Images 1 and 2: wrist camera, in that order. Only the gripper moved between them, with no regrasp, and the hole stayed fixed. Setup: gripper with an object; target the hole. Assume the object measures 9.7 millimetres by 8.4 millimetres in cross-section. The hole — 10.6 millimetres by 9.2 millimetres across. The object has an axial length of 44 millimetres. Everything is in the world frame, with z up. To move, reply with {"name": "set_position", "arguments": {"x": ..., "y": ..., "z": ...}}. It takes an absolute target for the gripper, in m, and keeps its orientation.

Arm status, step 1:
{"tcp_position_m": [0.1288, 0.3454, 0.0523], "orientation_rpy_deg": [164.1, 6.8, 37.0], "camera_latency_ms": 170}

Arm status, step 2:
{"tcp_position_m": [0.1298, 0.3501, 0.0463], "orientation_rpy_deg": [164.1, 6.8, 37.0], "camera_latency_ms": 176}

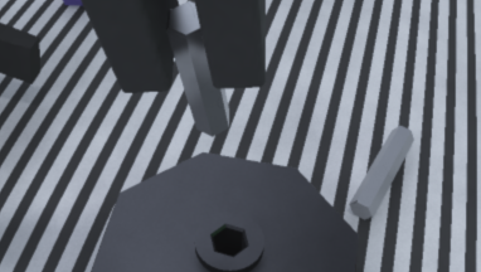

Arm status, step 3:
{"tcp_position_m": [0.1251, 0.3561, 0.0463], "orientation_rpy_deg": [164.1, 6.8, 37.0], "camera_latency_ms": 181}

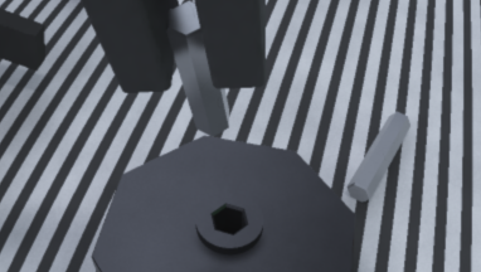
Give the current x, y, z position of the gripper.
[0.1251, 0.3561, 0.0463]
